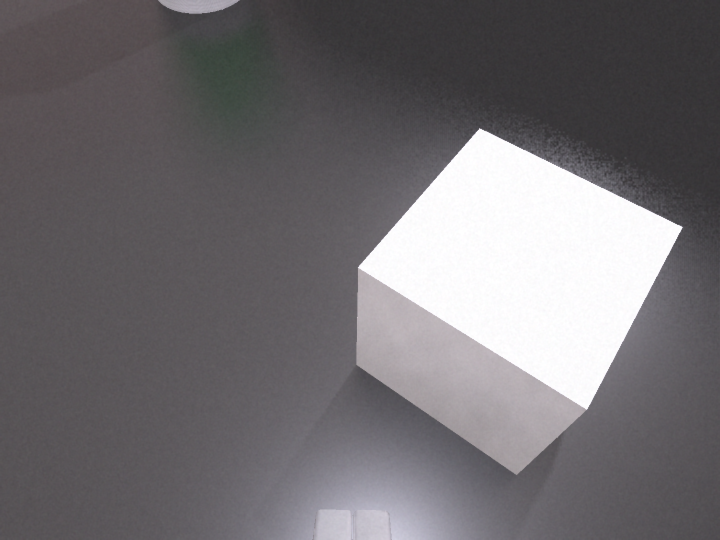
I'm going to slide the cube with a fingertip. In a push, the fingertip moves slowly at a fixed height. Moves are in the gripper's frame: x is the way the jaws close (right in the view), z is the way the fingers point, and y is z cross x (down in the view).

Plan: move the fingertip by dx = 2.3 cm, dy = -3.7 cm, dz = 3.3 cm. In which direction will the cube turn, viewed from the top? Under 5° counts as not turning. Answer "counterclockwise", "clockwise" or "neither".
clockwise
